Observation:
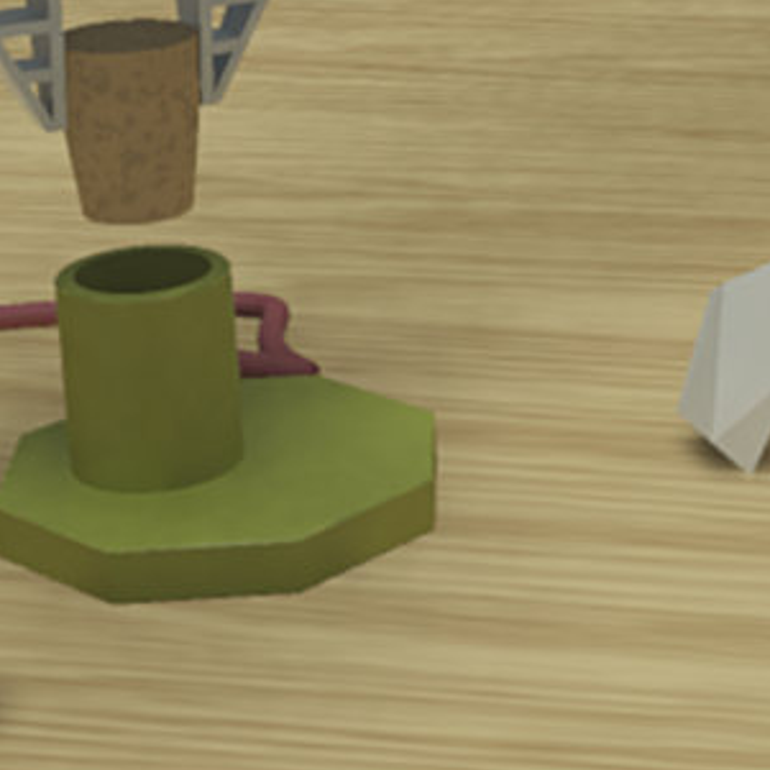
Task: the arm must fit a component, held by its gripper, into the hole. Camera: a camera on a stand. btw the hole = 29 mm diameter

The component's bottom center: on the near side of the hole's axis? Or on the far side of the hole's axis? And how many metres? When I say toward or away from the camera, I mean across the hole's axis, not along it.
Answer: 0.0000 m

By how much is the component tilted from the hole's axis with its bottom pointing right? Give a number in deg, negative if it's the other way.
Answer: 0

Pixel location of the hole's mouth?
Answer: (143, 271)

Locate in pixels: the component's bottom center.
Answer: (138, 208)

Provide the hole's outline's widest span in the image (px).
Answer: 139 px

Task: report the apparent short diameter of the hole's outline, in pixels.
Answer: 43 px

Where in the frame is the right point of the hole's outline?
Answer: (212, 264)

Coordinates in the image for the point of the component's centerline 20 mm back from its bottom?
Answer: (131, 118)

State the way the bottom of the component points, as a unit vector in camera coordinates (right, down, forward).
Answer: [0.01, 0.96, 0.26]

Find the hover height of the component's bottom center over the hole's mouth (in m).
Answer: 0.0141 m

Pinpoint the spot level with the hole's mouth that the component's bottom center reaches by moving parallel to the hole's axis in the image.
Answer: (143, 271)
